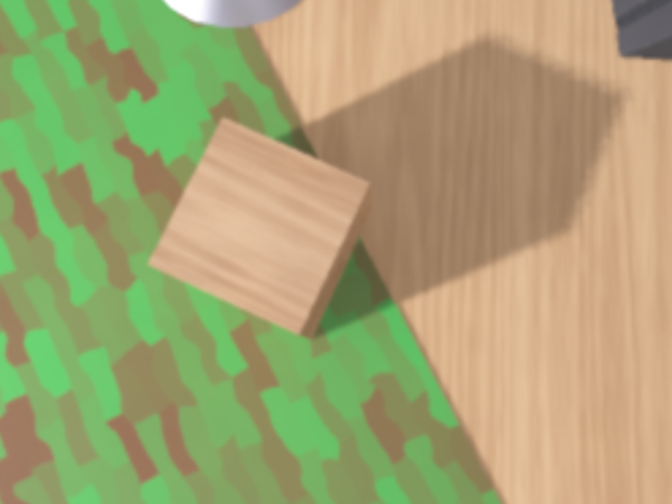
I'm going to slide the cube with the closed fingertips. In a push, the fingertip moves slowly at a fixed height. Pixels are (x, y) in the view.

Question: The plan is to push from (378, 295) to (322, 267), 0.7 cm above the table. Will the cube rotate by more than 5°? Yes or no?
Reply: No
